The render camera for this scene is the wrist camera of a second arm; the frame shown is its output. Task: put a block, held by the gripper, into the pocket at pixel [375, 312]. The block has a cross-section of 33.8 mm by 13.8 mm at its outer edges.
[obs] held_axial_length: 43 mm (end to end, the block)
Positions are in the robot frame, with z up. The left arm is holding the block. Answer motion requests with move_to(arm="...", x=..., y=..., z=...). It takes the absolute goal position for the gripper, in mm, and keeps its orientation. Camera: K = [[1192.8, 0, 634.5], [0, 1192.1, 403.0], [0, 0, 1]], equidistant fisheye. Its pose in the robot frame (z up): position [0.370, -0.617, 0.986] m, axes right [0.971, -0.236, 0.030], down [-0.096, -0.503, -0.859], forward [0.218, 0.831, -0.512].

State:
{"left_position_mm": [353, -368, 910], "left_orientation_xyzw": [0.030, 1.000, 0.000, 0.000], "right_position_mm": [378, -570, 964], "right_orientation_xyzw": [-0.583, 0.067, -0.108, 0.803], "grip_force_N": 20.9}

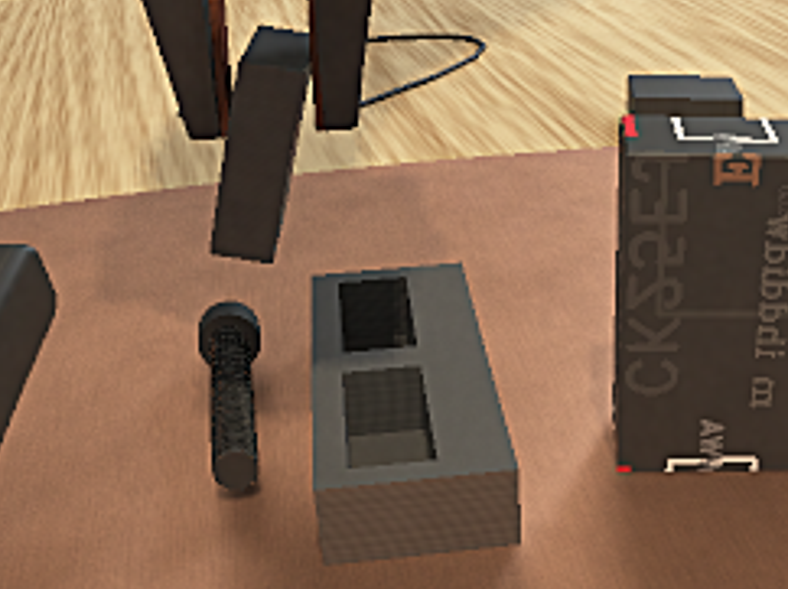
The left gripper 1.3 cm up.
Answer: move_to(arm="left", x=353, y=-368, z=923)
